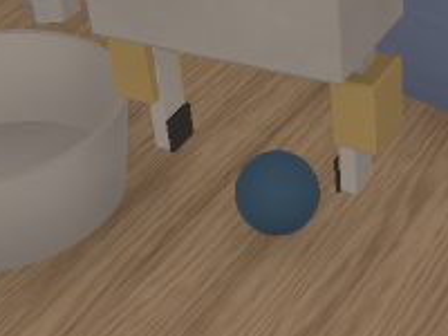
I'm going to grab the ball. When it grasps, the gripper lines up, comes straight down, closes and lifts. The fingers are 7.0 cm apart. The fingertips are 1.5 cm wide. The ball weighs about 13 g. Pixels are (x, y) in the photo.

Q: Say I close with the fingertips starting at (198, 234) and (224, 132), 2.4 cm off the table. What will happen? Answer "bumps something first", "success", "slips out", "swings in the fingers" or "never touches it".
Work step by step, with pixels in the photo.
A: Way in: clear.
Between the pads: nothing. They close 0.3 cm to the side of it.
Answer: never touches it
